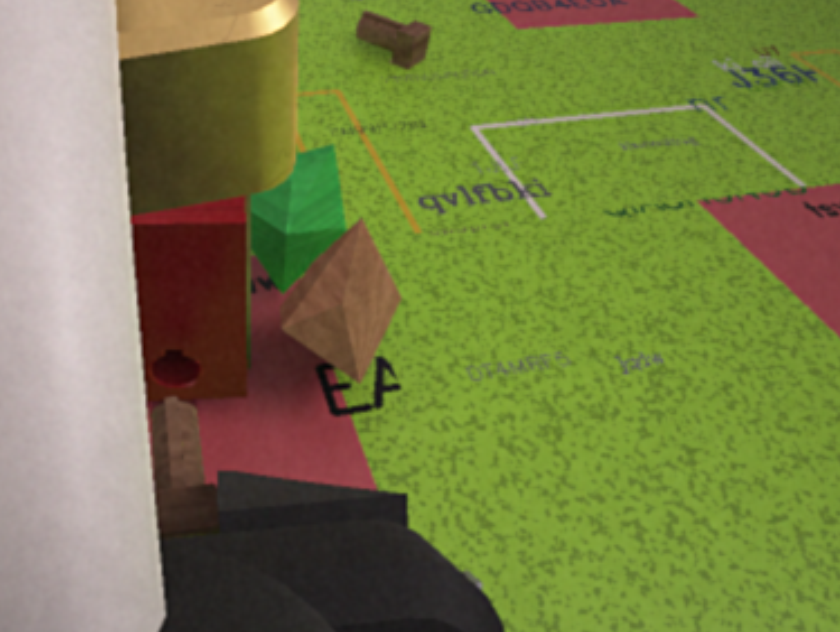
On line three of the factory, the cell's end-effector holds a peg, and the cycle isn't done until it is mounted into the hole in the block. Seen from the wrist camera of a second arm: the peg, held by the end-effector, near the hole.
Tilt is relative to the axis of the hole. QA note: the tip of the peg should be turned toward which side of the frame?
Right

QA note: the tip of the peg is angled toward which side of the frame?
Left

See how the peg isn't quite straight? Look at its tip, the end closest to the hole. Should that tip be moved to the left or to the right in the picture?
Right
